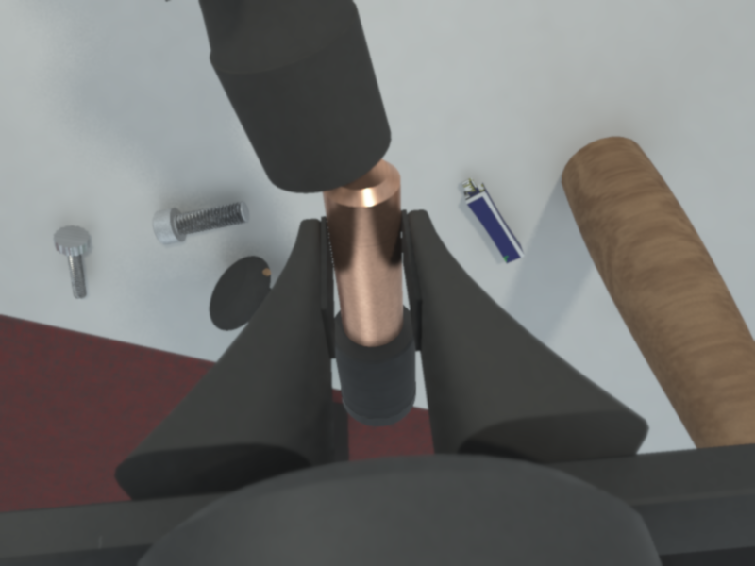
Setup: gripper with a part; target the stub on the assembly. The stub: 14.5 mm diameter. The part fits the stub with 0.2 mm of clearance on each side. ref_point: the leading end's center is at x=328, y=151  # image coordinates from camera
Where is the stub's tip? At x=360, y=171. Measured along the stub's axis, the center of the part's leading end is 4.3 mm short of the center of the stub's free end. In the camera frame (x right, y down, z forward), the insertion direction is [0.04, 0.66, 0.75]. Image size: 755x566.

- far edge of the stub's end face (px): x=357, y=154
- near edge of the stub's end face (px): x=362, y=189
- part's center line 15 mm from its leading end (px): x=297, y=71
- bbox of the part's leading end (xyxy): [266, 113, 391, 194]
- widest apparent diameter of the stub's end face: 58 px
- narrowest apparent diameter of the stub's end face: 36 px
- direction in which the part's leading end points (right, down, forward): [0.24, 0.65, 0.72]
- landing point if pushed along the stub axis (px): x=330, y=171
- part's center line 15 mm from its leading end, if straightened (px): x=317, y=69
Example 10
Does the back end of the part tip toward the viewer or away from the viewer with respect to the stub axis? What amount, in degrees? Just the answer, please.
1 degree away
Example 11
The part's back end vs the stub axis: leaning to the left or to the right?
left
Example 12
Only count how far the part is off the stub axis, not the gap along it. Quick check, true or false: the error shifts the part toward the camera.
False
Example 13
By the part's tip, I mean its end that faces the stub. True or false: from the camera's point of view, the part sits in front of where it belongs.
False
